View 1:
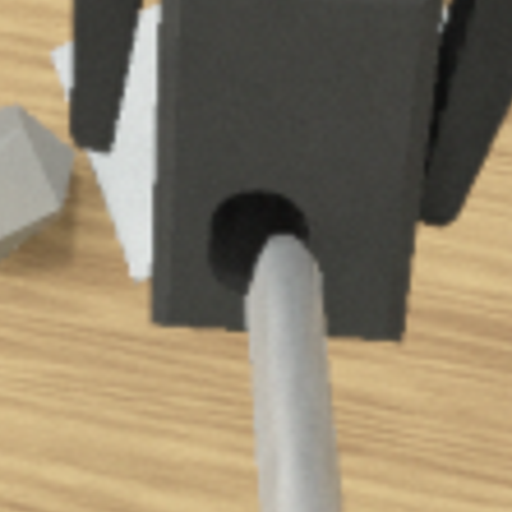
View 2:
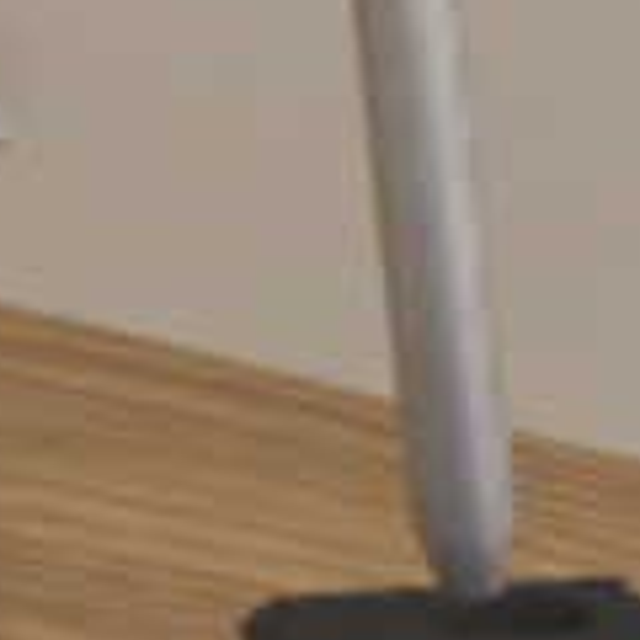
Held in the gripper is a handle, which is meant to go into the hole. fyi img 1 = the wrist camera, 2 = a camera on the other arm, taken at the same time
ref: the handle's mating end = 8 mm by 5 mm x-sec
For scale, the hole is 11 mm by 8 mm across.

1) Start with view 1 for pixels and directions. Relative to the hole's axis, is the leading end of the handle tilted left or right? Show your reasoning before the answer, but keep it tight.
Leading end at [280, 259]
20 mm back along its center line: [293, 411]
If it were straight, that would be at [270, 426]
The difference has a component of 21.5 px right
At about 13.25 px/mm, that's 21.5 / 13.25 = 1.6 mm
Its tail end leans asin(1.6 / 20) = 5° that way, so its leading end points left
Answer: left
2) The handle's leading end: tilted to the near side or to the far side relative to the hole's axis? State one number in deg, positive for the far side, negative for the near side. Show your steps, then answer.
If it were straight, the handle would be seen about 39° from end-on
It's seen about 35° from end-on
Its tail end leans 39 - 35 = 4° to the near side, so its leading end points to the far side
Answer: 4
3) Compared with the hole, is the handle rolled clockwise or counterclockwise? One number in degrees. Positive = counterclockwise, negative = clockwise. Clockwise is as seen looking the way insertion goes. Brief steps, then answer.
Across its leading end, its midline runs from [262, 255] to [298, 262]
Matched to the hole, that would run from [261, 258] to [298, 259]
So it's rolled about 12° clockwise
Answer: -12
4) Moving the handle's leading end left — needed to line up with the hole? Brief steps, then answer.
Leading end at [280, 259], hole at [257, 244]
Gap along the axis ≈ 1.6 mm
Pushed straight in, it lands at [280, 247]
Its miss has a component of 23.0 px right
Scale that way ≈ 12.3 px/mm
Offset = 23.0 / 12.3 = 1.9 mm
Answer: yes
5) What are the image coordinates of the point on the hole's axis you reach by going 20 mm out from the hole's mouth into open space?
[246, 410]
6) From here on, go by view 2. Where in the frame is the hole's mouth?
[511, 615]
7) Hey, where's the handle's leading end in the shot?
[472, 586]
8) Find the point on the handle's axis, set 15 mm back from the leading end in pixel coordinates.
[439, 289]
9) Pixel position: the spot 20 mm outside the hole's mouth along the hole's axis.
[497, 212]
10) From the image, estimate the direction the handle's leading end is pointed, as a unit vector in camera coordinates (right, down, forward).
[0.11, 0.98, 0.19]
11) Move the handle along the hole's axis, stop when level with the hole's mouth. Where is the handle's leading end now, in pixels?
[473, 617]
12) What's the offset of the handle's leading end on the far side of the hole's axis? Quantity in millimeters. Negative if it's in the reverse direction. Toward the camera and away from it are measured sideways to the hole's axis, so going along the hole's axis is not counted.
-0.2
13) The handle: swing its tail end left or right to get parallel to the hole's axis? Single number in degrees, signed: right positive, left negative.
4
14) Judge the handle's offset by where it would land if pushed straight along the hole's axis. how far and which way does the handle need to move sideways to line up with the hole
1.9 mm right
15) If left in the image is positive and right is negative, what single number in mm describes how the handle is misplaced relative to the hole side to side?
+1.9 mm
